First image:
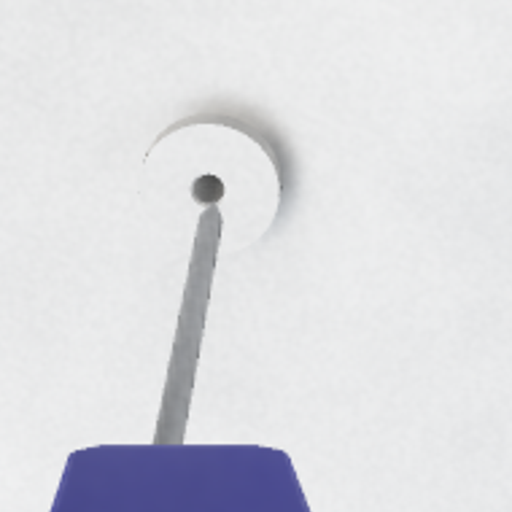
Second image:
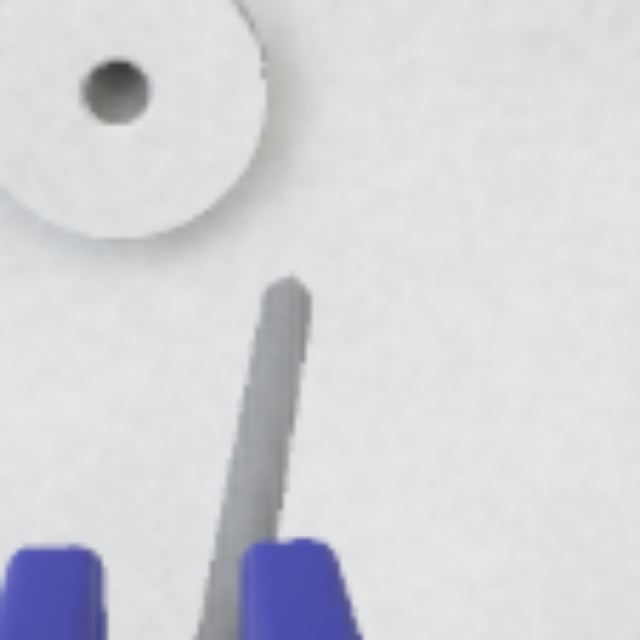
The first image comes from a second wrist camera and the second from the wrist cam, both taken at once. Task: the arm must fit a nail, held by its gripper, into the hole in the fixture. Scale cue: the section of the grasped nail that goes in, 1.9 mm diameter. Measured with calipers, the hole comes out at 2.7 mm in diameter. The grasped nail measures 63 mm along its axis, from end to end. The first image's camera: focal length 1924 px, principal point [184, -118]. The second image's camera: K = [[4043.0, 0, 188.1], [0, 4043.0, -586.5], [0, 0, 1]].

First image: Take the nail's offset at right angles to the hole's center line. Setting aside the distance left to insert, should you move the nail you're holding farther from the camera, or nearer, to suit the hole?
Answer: Farther
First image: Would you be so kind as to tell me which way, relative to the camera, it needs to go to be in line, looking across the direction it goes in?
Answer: Away from the camera
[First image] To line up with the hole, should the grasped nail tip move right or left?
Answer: left
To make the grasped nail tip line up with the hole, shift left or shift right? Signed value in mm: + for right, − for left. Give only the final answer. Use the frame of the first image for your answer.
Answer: -0.6
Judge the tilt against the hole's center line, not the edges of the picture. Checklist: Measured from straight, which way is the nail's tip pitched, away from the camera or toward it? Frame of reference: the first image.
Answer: The tip is pitched 5.4° toward the camera.
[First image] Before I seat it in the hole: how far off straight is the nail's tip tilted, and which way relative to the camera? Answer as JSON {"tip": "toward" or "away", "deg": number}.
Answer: {"tip": "toward", "deg": 5.4}
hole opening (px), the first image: [208, 190]
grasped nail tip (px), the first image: [214, 202]
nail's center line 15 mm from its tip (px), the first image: [193, 308]
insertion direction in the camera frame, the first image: [0.11, -0.24, 0.96]
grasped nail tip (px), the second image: [291, 278]
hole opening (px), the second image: [118, 95]
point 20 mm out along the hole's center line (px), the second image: [115, 256]
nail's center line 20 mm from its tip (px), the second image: [255, 488]
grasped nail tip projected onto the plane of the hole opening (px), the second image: [275, 138]
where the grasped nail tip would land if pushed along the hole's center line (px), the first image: [233, 121]
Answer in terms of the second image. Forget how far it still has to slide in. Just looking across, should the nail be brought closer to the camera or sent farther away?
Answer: closer
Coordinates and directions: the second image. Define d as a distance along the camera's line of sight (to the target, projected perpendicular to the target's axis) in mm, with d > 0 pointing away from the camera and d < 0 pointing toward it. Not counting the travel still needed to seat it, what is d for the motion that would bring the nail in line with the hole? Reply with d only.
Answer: -2.2
